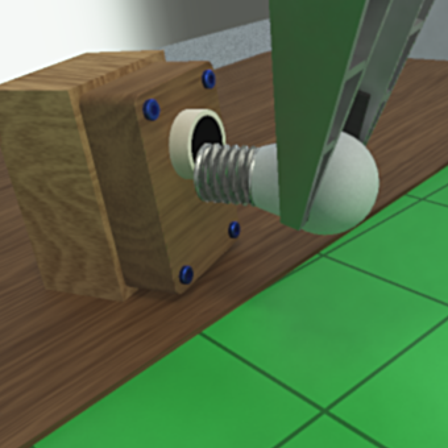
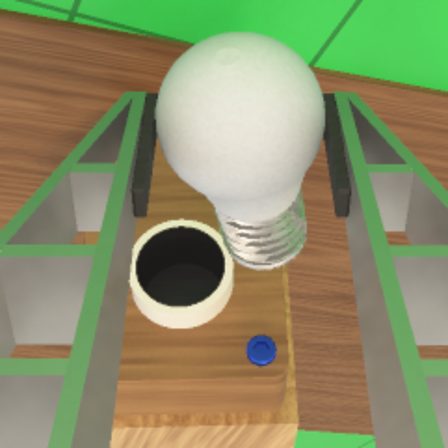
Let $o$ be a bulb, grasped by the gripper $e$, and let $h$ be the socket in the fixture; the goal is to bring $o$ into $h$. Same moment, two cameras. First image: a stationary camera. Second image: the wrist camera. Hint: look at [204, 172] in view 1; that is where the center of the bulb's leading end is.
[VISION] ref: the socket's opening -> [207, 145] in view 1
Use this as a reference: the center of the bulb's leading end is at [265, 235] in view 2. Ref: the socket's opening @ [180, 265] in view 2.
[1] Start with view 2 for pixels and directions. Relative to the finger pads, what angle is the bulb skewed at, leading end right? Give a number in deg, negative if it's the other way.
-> 9
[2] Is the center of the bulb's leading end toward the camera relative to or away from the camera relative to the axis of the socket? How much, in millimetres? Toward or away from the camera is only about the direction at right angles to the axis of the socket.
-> Away, 1.4 mm
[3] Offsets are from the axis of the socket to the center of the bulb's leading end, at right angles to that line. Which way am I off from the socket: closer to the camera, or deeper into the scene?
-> Deeper into the scene.
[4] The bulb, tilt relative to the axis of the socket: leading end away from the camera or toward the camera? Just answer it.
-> Toward
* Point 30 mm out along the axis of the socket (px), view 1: [296, 148]
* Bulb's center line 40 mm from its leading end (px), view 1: [343, 183]
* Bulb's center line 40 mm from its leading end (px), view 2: [235, 97]
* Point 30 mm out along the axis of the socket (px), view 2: [171, 186]
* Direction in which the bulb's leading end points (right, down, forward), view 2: [0.15, 0.65, 0.75]
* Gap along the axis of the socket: 8.9 mm
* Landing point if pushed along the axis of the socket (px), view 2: [264, 257]
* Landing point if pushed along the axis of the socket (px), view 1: [178, 170]
